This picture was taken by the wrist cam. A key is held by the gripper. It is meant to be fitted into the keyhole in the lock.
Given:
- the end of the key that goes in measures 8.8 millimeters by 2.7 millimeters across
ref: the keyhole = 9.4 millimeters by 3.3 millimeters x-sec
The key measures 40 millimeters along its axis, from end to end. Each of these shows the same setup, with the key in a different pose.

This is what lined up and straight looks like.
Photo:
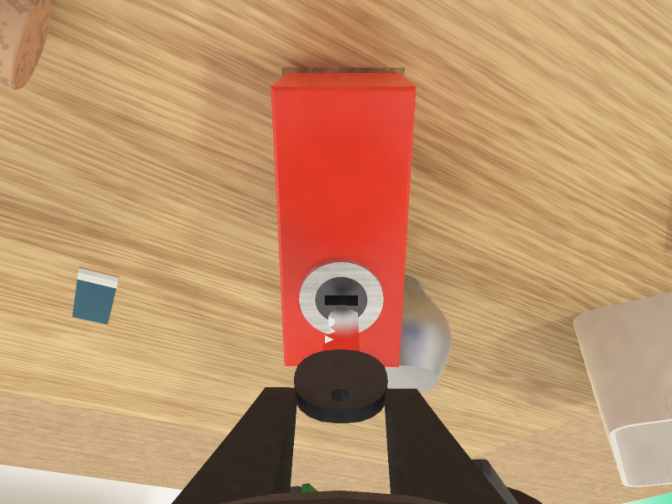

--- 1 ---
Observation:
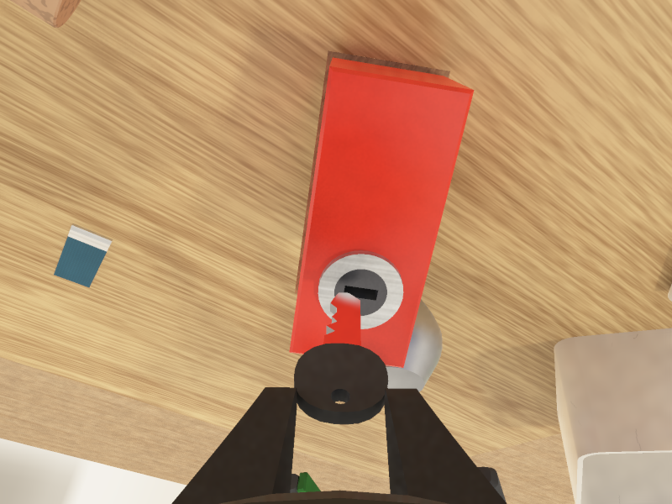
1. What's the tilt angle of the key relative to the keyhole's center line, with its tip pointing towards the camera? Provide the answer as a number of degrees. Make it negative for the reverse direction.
7.4
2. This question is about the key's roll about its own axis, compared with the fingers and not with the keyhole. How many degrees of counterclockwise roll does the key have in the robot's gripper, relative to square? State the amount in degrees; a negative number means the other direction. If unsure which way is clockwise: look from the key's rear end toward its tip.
-2.1
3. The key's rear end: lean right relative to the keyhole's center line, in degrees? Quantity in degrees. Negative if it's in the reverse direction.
-1.4
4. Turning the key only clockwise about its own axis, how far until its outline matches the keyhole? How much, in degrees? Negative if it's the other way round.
6.6
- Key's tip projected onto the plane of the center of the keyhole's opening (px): (343, 286)
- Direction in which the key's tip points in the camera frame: [0.03, -0.52, 0.85]
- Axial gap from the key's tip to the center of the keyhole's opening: 0.6 cm

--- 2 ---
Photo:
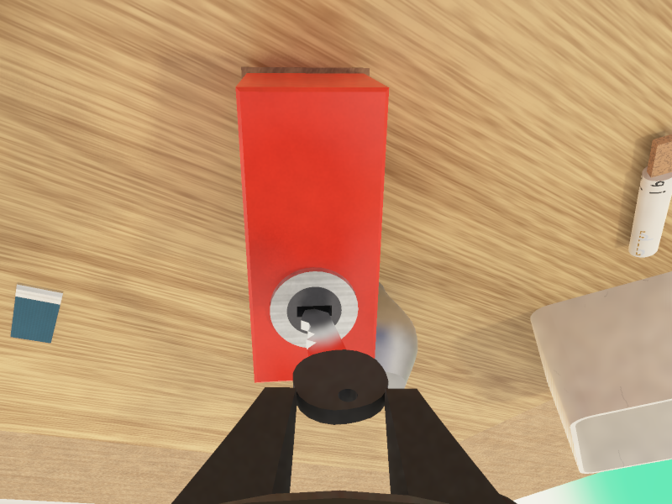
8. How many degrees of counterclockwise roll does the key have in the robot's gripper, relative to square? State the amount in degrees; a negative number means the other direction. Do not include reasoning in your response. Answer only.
0.0
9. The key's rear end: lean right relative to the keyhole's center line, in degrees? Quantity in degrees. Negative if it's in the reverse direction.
9.5
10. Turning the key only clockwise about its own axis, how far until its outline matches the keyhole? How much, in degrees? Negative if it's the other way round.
0.7
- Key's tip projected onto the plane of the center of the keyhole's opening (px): (309, 313)
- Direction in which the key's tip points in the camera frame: [-0.26, -0.39, 0.88]
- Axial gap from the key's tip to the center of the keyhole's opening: 0.0 cm

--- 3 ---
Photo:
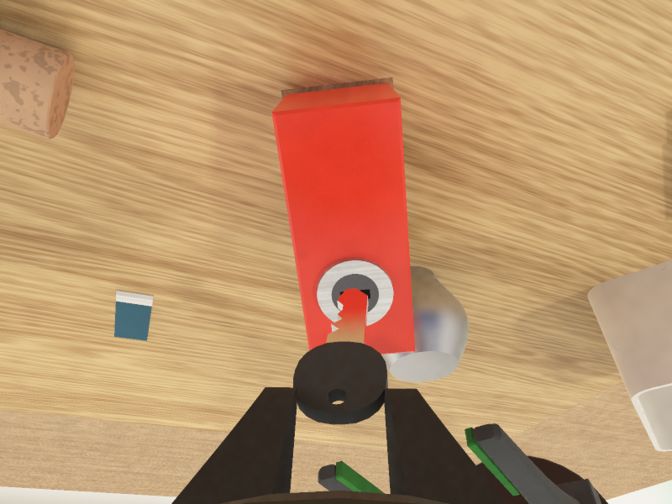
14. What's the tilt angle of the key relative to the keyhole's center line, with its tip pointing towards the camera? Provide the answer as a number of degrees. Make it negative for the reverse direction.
9.5
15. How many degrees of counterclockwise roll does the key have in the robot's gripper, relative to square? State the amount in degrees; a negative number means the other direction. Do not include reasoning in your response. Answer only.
5.4
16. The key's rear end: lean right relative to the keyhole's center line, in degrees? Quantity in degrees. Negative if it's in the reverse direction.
-5.9
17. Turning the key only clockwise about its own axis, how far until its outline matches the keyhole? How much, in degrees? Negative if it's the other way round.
-1.4
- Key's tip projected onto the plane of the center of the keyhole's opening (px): (350, 260)
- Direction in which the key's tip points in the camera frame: [0.11, -0.55, 0.83]
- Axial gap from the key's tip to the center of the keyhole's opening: 2.0 cm
